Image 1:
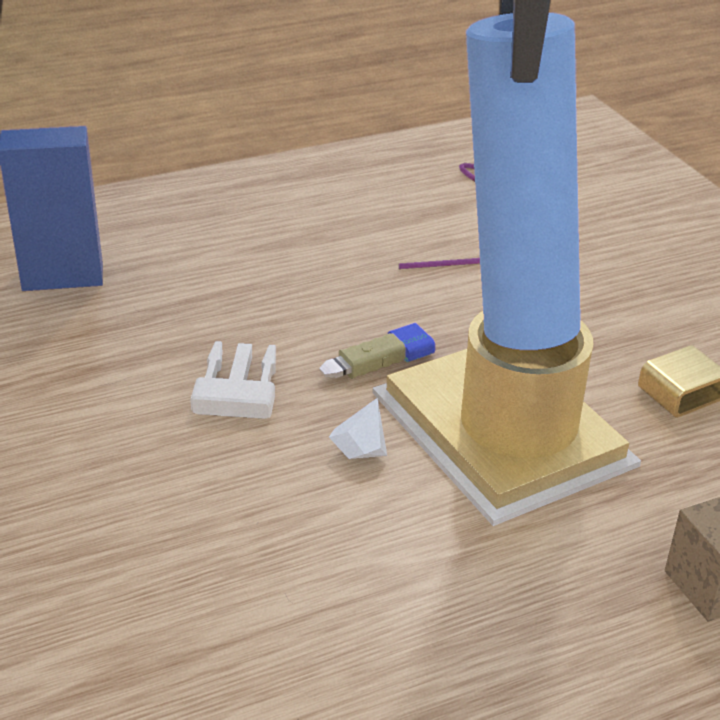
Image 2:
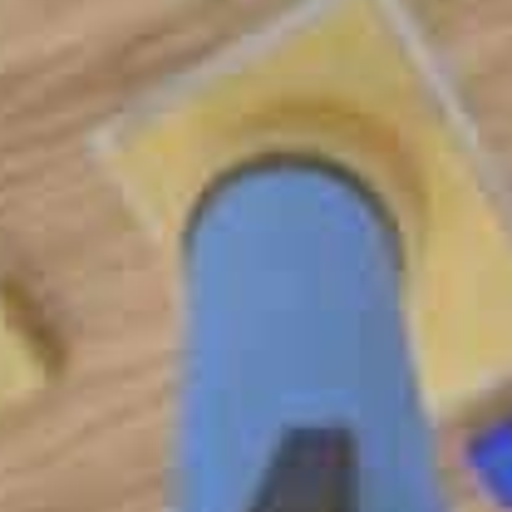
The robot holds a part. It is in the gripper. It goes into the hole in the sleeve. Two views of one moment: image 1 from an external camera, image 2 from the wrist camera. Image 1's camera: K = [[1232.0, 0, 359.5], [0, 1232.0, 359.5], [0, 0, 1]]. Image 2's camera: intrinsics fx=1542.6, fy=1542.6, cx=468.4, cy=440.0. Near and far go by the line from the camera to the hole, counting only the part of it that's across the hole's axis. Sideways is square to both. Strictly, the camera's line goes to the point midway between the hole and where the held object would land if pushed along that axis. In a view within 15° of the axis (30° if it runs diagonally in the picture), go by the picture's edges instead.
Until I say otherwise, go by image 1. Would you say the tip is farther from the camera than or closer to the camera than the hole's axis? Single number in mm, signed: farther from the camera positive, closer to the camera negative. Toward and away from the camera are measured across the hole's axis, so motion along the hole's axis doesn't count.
0.0
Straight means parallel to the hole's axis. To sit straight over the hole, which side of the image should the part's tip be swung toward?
Left
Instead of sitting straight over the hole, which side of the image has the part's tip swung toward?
Right
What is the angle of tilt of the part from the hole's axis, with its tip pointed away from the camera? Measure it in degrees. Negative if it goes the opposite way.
-8
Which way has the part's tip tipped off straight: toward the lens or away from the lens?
Toward the lens, by 8°.
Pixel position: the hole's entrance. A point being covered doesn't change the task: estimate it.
[530, 336]
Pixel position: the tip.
[532, 327]
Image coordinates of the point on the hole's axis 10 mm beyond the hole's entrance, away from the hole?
[533, 316]
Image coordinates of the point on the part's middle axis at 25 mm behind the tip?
[529, 270]
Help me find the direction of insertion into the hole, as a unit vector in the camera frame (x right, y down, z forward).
[-0.02, 0.80, 0.60]
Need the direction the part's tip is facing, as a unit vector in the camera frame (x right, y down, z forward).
[0.10, 0.88, 0.47]
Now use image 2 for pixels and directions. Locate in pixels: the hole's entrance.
[292, 261]
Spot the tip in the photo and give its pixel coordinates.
[290, 267]
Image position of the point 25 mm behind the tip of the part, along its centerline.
[294, 323]
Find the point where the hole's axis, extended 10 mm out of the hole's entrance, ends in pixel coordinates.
[287, 274]
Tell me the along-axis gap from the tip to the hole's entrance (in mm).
4.6
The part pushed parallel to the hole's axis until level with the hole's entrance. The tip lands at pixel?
[292, 261]
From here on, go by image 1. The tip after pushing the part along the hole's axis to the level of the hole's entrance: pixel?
[530, 336]
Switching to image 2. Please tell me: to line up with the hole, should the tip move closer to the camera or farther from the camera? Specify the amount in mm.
0.0 mm
